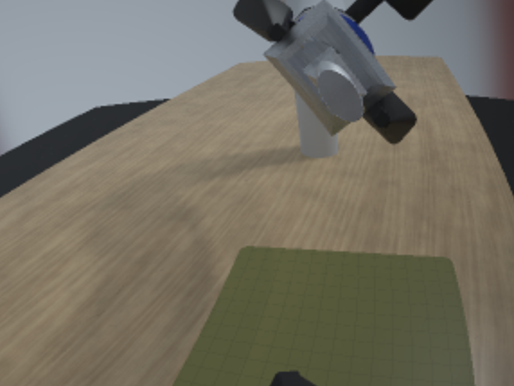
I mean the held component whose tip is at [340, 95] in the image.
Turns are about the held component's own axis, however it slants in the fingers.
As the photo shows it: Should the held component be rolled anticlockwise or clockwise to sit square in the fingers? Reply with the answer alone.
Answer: anticlockwise
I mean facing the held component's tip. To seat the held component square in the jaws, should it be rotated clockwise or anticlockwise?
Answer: anticlockwise
